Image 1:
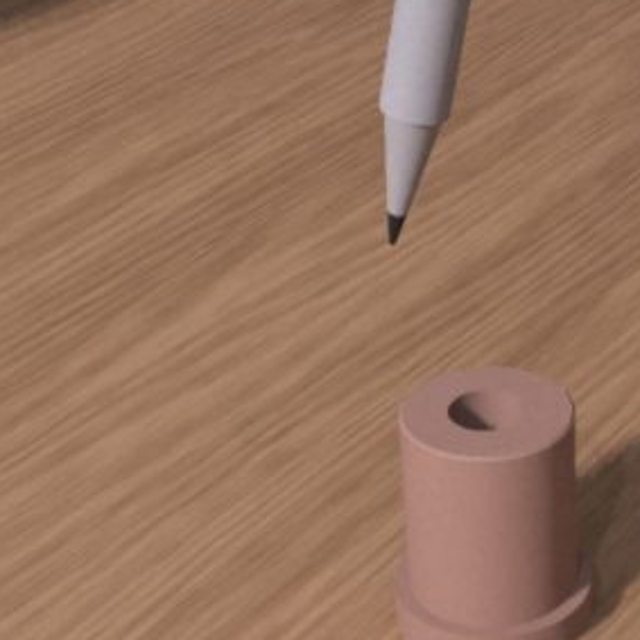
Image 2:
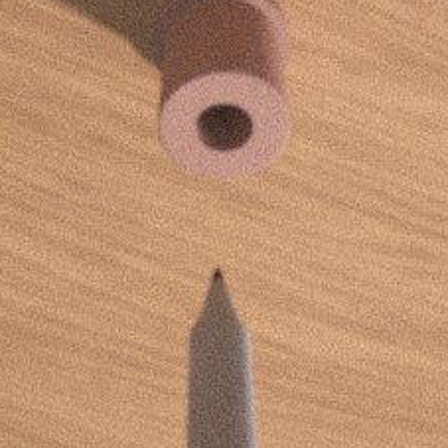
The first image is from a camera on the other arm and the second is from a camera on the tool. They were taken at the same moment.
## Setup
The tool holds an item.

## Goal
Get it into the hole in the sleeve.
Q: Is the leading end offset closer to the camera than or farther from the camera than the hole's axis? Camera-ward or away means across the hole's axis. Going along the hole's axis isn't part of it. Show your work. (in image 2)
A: Image 2: leading end at (217, 269), hole at (224, 127)
Image 1: leading end at (392, 243), hole at (486, 410)
Let g be the gap along the axis, d the offset away from image 2's camera, and s the offset to the right in image 2
s ≈ -1.5 mm
In image 2 it looks 21.8 mm out along the axis: 0.58 g + 0.82 d + 0.01 s = 21.8
In image 1 it looks 20.5 mm out along the axis: 0.85 g + 0.08 d - 0.52 s = 20.5
Solving: g = 22.2 mm, d = 10.9 mm
Answer: Farther
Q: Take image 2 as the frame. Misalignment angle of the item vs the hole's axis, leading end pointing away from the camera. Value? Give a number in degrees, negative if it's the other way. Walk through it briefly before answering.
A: If it were straight, the item would be seen about 44° from end-on
It's seen about 32° from end-on
Its back end leans 44 - 32 = 12° closer to the camera, so its leading end points farther from the camera
Answer: 12
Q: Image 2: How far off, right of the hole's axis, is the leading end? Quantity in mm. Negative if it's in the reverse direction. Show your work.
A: Leading end at (217, 269), hole at (224, 127)
Gap along the axis ≈ 22.2 mm
Pushed straight in, it lands at (216, 179)
Its miss has a component of 8.9 px left
Scale that way ≈ 5.92 px/mm
Offset = 8.9 / 5.92 = 1.5 mm
Answer: -1.5
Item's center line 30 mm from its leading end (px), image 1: (431, 11)
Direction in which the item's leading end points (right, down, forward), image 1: [-0.16, 0.83, 0.53]
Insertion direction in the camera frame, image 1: [0.04, 0.86, 0.50]
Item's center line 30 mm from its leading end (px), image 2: (220, 394)
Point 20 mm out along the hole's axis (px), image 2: (226, 205)
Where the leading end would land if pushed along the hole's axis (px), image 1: (402, 400)
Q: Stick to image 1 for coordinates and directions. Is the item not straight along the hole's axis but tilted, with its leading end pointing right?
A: No
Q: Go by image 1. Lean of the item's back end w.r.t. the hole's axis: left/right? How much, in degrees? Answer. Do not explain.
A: Right, 12°
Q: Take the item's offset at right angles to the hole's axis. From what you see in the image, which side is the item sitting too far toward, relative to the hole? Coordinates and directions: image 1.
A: The left
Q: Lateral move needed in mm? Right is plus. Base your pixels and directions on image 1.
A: 10.6 mm
